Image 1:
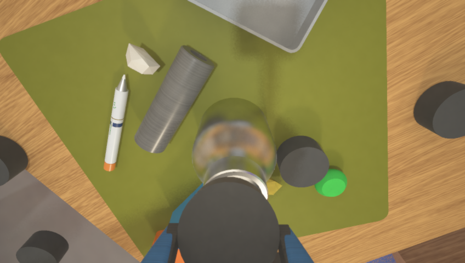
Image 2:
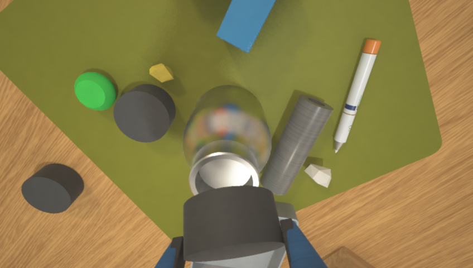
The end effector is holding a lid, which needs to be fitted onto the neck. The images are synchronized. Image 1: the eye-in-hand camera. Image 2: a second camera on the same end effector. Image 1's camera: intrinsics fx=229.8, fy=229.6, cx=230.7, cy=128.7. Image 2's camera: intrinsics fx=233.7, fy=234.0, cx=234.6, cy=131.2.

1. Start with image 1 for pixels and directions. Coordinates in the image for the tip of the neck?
x=235, y=198
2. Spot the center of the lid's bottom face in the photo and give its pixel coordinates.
x=229, y=219
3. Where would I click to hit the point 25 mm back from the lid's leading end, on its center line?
x=228, y=232
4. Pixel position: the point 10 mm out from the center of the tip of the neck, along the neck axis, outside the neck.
x=235, y=208
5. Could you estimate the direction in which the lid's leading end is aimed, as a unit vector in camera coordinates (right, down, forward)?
[0.01, 0.10, 1.00]
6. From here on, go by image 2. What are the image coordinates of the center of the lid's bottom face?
x=229, y=202
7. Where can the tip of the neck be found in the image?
x=224, y=183
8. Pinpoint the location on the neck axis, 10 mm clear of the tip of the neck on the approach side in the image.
x=223, y=193
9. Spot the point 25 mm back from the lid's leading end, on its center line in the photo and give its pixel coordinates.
x=234, y=247
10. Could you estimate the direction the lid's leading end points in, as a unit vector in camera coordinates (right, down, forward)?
[-0.13, -0.82, 0.55]
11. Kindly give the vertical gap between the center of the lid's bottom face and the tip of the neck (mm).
19.5 mm
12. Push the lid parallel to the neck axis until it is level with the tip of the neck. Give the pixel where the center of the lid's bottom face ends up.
x=229, y=182
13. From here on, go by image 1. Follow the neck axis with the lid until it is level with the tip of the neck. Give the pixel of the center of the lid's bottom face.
x=229, y=198
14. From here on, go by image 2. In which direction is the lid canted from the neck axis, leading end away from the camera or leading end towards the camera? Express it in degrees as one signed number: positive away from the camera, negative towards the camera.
-30
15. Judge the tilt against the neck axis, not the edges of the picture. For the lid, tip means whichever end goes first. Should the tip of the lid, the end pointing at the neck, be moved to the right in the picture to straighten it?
Yes
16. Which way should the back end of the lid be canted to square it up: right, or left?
It should be canted left.
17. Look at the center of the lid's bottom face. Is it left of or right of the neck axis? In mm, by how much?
right, 3.8 mm
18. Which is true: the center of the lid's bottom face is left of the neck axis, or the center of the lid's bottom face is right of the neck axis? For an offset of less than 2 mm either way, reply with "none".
right
